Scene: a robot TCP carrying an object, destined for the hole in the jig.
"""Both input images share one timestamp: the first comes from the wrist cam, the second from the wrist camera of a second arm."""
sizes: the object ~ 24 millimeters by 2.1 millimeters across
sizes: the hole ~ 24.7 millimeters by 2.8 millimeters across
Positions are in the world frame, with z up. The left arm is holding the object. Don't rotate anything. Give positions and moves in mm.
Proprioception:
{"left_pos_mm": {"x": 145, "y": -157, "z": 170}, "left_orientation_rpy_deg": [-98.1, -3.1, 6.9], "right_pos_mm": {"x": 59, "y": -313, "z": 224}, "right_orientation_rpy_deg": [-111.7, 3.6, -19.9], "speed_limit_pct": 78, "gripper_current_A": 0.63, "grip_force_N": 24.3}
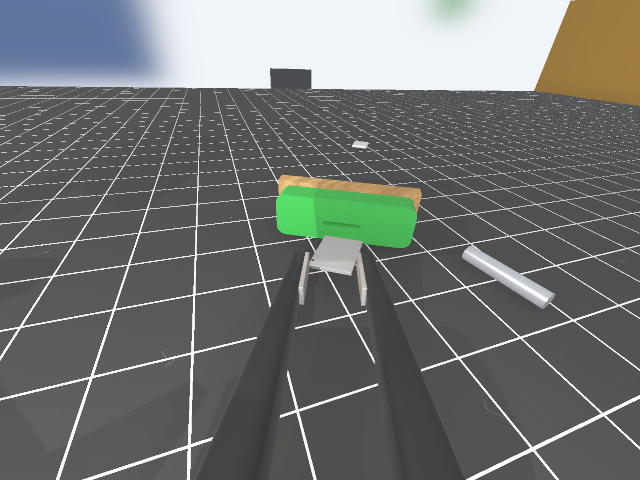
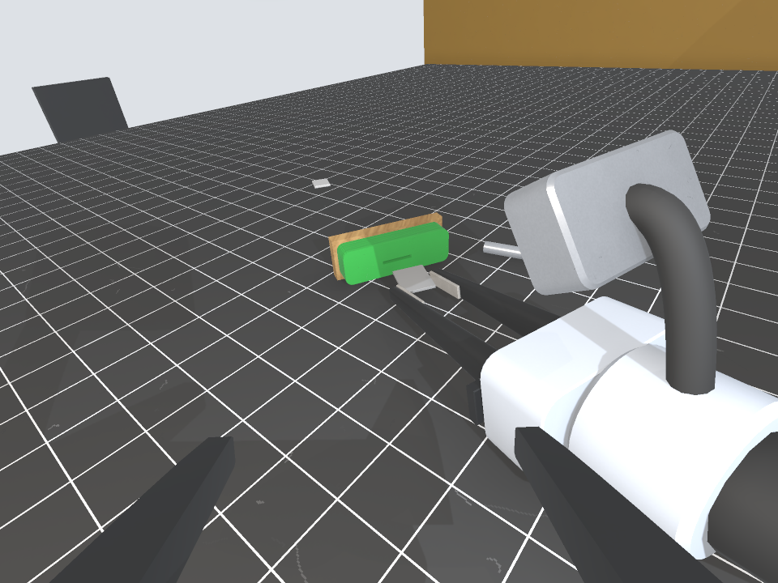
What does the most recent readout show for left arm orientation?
[-98.1, -3.1, 6.9]

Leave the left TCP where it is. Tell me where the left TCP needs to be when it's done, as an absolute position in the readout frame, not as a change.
{"x": 145, "y": -157, "z": 170}
